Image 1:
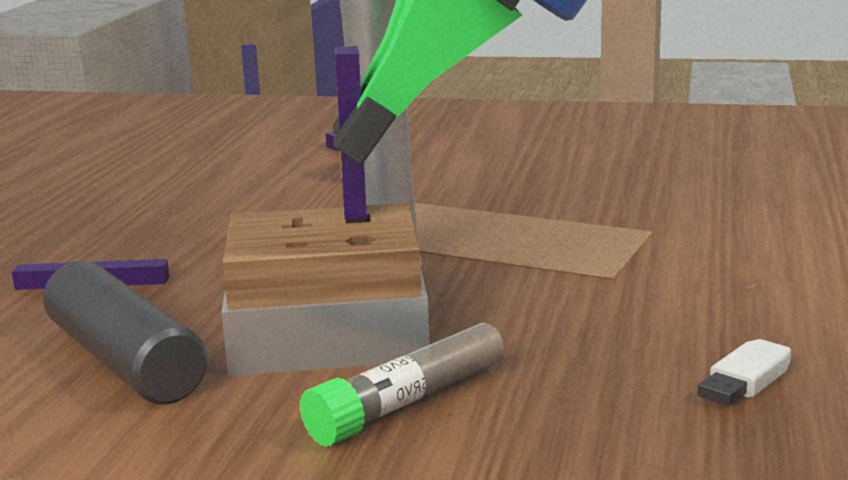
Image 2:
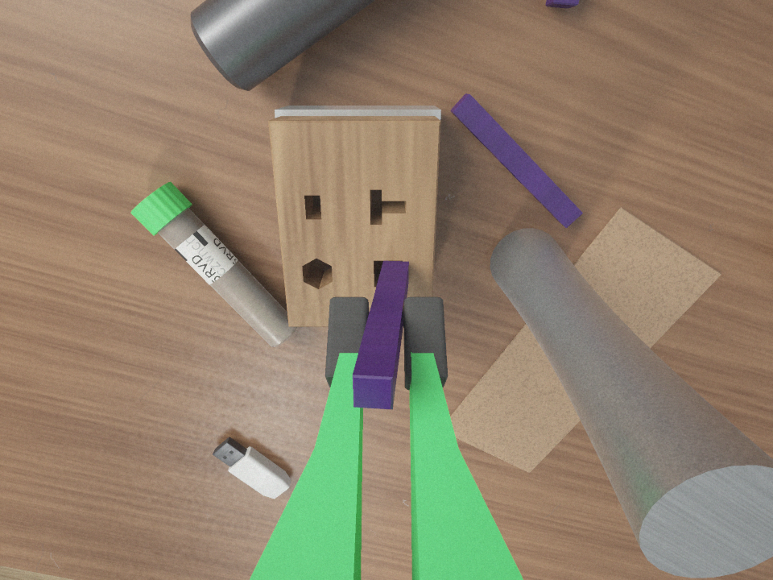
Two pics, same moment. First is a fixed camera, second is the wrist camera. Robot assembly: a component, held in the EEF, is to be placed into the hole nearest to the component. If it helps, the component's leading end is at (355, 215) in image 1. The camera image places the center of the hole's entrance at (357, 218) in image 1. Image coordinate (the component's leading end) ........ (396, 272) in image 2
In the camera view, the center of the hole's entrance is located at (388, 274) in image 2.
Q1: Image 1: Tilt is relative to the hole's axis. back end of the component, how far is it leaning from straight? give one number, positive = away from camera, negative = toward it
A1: -5°

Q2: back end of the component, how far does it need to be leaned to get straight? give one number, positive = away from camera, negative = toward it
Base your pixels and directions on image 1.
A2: +5°

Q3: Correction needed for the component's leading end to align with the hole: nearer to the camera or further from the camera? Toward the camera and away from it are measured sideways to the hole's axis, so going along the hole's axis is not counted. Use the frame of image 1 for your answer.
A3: Nearer

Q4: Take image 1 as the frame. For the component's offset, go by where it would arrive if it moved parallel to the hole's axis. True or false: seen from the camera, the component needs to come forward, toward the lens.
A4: True

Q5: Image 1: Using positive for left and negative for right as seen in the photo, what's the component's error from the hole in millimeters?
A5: +1 mm

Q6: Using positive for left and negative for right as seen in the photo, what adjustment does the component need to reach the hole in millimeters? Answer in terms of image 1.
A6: -1 mm
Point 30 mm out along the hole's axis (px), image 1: (353, 142)
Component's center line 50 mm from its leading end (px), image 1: (348, 89)
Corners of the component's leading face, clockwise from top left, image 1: (345, 211), (364, 210), (365, 218), (345, 219)
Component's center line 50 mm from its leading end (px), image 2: (380, 354)
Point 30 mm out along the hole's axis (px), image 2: (388, 316)
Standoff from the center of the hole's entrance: 1 mm
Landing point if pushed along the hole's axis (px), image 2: (396, 271)
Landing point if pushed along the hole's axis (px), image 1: (355, 216)

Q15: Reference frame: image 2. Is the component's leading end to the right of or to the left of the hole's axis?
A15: Right
